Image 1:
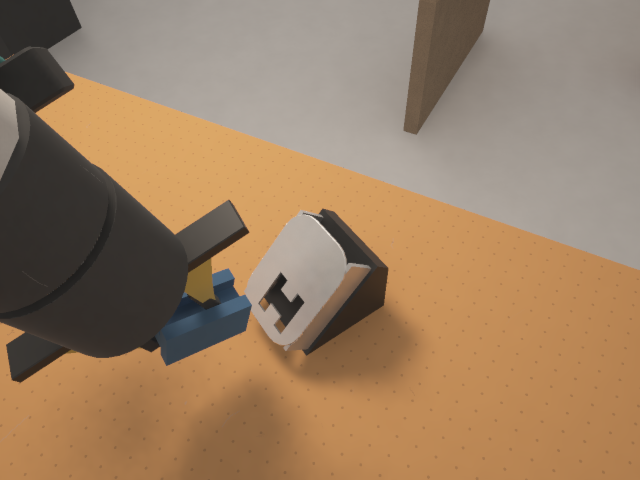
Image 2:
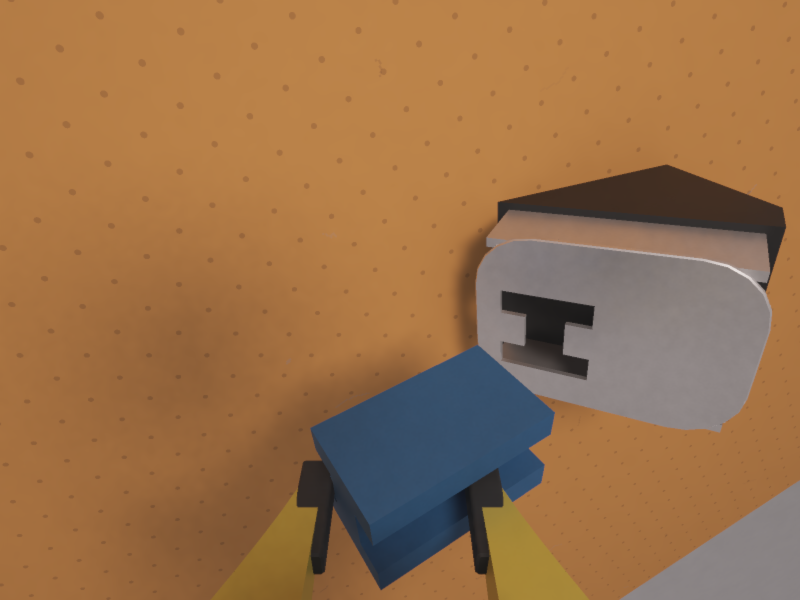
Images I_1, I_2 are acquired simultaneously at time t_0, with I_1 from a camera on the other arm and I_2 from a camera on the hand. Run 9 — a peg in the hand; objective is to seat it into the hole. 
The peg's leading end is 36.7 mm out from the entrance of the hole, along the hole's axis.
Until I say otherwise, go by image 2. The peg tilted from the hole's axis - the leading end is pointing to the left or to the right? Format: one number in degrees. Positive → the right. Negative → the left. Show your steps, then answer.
Leading end at (509, 413)
30 mm back along its center line: (411, 469)
If it were straight, that would be at (465, 506)
The difference has a component of 66.1 px to the left
At about 4.55 px/mm, that's 66.1 / 4.55 = 14.5 mm
Its rear end leans asin(14.5 / 30) = 29° that way, so its leading end points to the right
Final answer: 29
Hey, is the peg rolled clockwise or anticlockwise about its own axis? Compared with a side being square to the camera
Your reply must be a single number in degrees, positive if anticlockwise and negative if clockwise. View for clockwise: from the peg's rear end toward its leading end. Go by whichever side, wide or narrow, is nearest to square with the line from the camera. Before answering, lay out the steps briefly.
Across its leading end, its midline runs from (475, 381) to (547, 450)
Square to the camera, that would run from (481, 367) to (538, 461)
So it's rolled about 31° anticlockwise
Final answer: 31
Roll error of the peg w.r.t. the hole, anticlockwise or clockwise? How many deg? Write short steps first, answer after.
Across its leading end, its midline runs from (475, 381) to (547, 450)
Matched to the hole, that would run from (475, 384) to (548, 446)
So it's rolled about 6° clockwise
Final answer: 6° clockwise
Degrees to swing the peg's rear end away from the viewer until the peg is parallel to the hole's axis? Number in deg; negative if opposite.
-10
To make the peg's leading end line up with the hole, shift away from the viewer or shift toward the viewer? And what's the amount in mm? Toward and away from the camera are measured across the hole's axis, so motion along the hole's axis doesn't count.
1.2 mm away
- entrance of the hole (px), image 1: (280, 302)
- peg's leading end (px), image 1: (237, 299)
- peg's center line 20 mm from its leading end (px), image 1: (204, 312)
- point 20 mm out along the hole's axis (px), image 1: (258, 302)
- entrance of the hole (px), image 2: (543, 335)
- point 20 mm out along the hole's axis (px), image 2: (525, 375)
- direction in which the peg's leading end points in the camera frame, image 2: [0.85, -0.36, 0.39]
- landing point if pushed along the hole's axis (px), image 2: (546, 333)
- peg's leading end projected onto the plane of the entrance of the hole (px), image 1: (280, 300)
